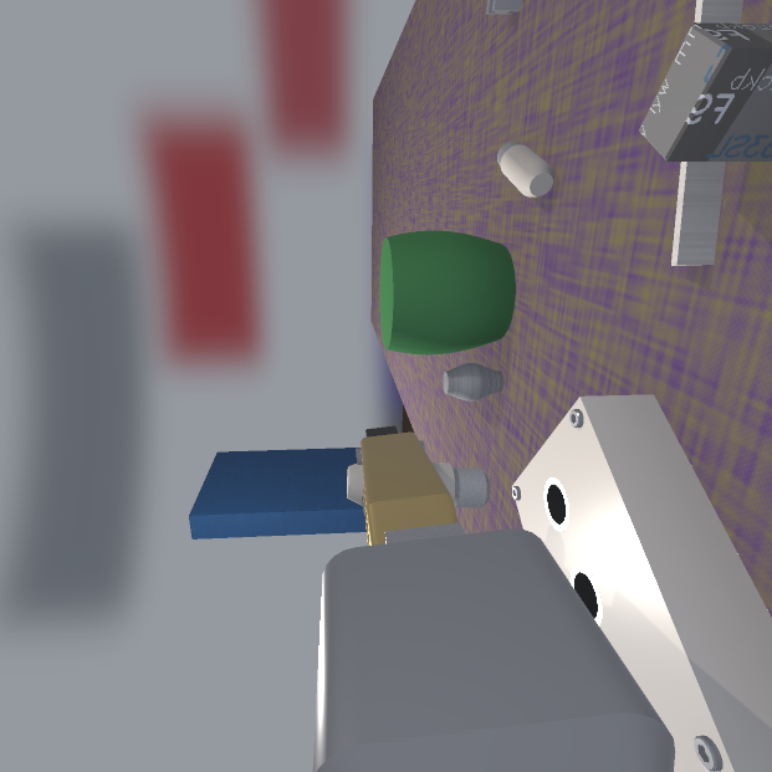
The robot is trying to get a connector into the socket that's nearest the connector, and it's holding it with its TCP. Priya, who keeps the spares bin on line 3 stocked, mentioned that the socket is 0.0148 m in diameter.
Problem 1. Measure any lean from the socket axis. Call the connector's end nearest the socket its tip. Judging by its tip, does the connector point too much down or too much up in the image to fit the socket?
down
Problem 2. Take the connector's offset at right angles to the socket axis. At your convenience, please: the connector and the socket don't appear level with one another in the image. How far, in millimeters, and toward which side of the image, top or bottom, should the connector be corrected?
Toward the bottom, 7 mm
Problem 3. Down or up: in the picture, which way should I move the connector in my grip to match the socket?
down
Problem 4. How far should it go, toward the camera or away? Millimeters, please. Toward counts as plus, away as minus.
-8 mm
